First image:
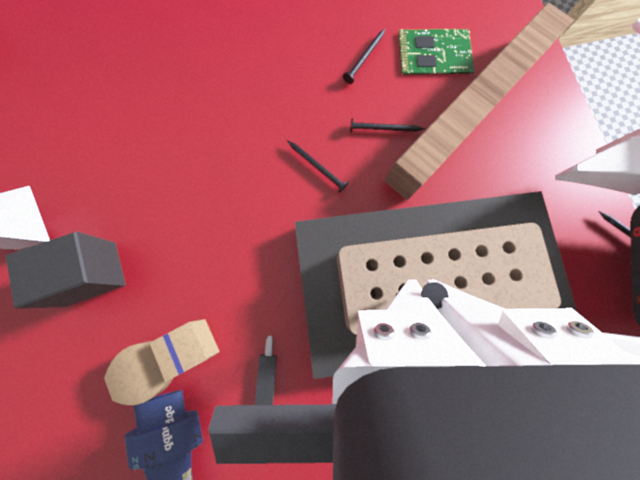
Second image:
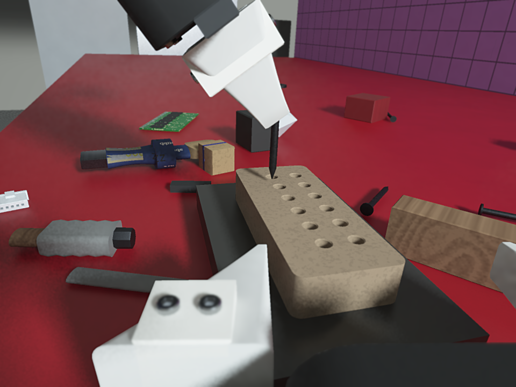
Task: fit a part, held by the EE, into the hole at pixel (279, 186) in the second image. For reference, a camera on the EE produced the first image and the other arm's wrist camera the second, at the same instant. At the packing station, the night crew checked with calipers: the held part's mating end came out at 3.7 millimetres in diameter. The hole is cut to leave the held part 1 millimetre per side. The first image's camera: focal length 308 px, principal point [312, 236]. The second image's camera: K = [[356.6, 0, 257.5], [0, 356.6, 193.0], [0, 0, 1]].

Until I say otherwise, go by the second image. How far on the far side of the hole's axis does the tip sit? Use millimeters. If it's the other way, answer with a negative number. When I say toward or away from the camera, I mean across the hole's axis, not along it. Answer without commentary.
4
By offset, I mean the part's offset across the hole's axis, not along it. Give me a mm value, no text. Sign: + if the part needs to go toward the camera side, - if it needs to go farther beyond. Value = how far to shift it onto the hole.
4
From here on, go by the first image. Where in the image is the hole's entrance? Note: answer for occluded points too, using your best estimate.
[404, 289]
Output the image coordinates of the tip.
[396, 296]
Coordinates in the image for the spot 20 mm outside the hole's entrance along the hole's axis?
[419, 288]
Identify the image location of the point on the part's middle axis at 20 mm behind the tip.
[410, 296]
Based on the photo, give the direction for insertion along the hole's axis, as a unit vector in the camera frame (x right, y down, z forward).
[0.00, 0.20, 0.98]
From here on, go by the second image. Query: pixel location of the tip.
[271, 178]
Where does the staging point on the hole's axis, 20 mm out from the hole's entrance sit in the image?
[282, 146]
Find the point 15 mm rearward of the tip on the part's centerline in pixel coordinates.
[273, 149]
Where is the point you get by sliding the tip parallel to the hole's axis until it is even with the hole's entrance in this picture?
[271, 182]
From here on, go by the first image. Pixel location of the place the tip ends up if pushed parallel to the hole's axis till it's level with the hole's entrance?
[394, 296]
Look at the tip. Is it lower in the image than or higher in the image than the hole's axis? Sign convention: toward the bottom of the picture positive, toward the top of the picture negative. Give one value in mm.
3
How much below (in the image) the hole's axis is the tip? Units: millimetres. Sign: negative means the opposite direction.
3
